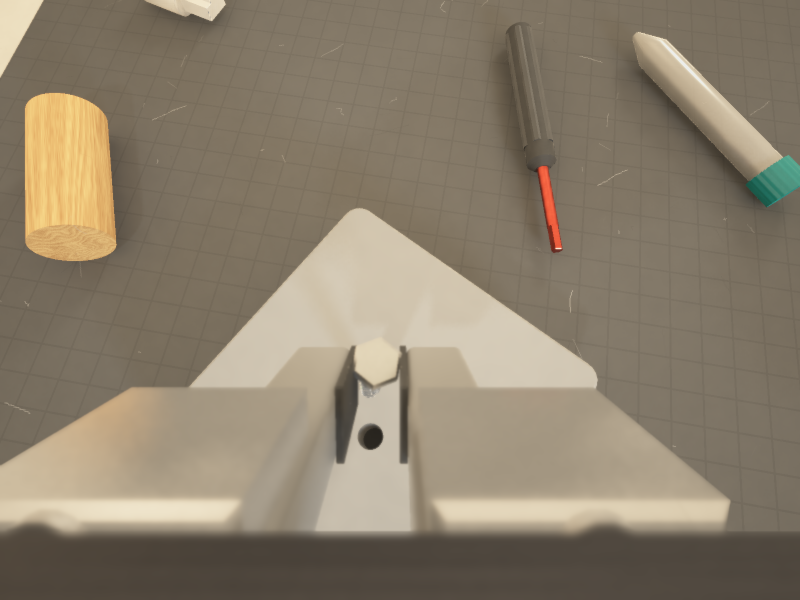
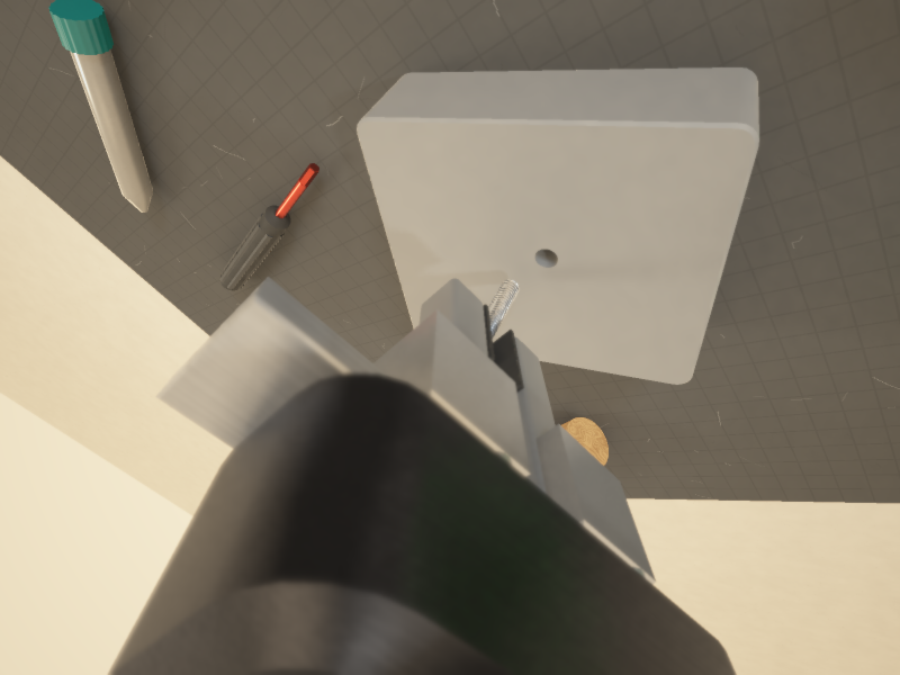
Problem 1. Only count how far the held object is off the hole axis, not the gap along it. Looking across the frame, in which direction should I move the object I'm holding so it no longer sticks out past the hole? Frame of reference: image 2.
To the right.
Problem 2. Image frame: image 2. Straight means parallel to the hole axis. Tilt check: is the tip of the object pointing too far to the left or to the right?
right
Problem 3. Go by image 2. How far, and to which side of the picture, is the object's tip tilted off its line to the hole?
4.8° to the right
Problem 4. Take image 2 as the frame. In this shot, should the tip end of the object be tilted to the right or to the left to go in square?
It should be tilted to the left.
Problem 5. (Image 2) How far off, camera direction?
10.8 mm too far from the camera.
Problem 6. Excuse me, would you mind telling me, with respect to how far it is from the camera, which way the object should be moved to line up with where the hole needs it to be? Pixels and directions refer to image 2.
Nearer the camera
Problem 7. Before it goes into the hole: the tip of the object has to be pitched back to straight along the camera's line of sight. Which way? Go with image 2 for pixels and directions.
Toward the lens
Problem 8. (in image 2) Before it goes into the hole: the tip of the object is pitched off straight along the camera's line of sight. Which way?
Away from the lens
